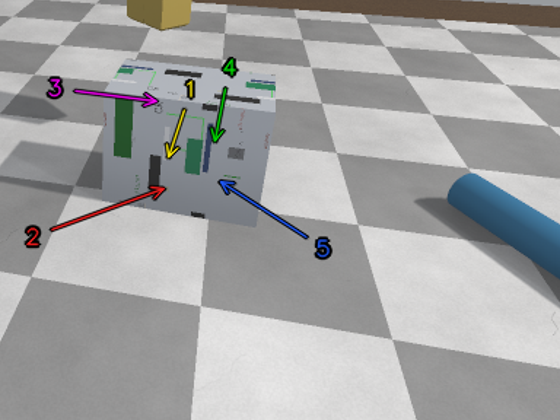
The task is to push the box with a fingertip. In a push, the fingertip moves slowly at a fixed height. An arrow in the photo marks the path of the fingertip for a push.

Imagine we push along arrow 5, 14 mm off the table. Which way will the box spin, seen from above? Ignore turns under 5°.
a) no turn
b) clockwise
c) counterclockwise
c
